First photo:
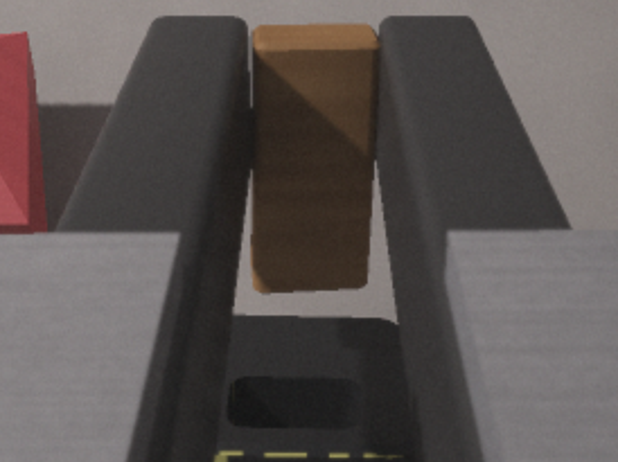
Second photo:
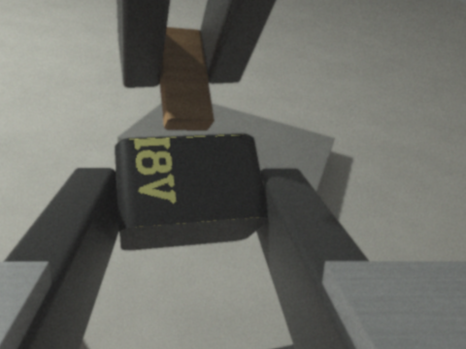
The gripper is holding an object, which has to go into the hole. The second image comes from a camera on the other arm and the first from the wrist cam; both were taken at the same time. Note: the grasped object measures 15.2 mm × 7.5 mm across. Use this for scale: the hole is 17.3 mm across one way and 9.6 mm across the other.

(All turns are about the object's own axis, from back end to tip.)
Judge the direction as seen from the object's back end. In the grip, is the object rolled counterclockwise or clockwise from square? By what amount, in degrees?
counterclockwise, 7°

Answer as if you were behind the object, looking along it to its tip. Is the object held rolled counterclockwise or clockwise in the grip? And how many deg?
counterclockwise, 7°
